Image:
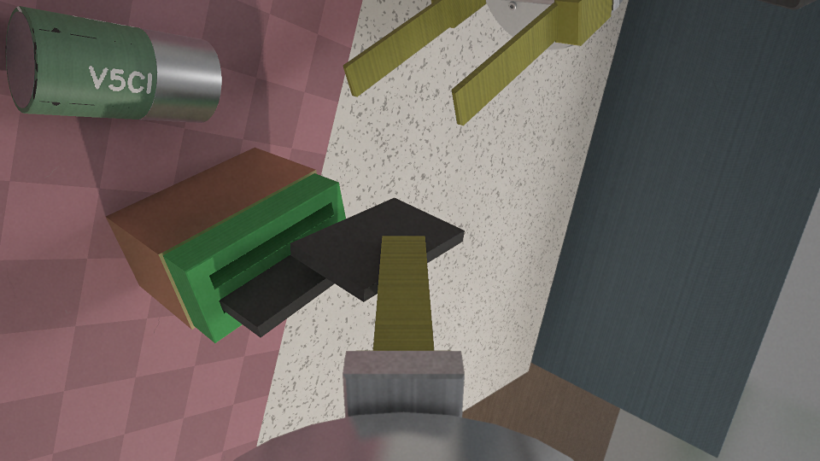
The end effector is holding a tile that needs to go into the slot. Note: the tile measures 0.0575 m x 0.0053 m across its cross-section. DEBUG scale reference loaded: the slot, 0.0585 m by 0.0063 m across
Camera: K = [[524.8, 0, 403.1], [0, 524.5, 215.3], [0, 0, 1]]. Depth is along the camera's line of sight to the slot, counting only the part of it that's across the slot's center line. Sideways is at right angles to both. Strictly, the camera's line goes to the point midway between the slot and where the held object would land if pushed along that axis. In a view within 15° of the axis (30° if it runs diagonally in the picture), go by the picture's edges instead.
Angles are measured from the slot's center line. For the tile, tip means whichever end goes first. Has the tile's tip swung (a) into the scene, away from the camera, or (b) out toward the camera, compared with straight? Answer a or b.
b
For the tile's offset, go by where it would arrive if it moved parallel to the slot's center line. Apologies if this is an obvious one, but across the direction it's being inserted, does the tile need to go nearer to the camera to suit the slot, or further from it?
nearer
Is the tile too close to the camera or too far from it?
Too far
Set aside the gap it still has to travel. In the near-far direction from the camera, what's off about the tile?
It's too far from the camera.
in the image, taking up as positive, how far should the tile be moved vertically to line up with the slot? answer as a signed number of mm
-19 mm
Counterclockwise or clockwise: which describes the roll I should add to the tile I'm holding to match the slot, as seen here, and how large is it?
Counterclockwise, 9.9°.
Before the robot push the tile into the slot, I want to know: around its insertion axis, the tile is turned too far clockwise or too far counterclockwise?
Too far clockwise
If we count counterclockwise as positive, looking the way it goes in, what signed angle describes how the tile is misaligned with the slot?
-9.9°
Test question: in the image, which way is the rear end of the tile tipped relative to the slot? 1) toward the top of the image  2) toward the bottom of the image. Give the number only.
2
